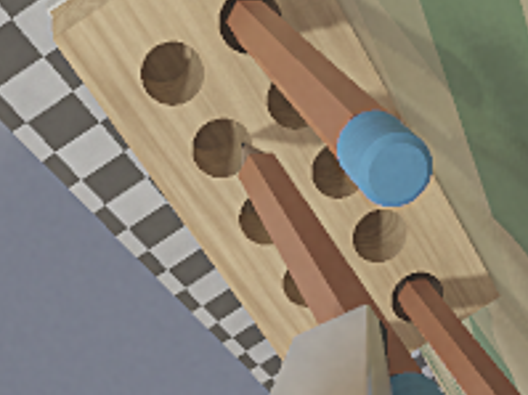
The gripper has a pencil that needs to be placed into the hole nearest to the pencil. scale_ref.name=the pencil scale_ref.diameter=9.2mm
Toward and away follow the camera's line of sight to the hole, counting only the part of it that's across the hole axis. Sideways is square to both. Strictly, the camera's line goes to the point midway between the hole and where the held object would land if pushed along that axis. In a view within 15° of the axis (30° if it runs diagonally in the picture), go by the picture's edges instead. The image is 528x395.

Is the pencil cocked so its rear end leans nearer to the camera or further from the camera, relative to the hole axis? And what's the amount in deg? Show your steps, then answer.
Leading end at (243, 144)
50 mm back along its center line: (295, 229)
If it were straight, that would be at (295, 229)
The difference has a component of 0.0 px further from the camera
At about 5.63 px/mm, that's 0.0 / 5.63 = 0.0 mm
Its rear end leans asin(0.0 / 50) = 0° that way
Final answer: 0°
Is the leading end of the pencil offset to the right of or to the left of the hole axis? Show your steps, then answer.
Leading end at (243, 144), hole at (222, 148)
Gap along the axis ≈ 4.3 mm
Pushed straight in, it lands at (240, 138)
Its miss has a component of 20.4 px to the right
Scale that way ≈ 4.84 px/mm
Offset = 20.4 / 4.84 = 4.2 mm
Final answer: right
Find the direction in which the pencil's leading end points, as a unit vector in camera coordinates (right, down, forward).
[-0.20, -0.44, 0.87]
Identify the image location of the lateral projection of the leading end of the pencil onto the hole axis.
(225, 154)
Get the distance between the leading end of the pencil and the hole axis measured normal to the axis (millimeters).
4.2 mm
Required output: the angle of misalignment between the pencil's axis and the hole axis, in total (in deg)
0°
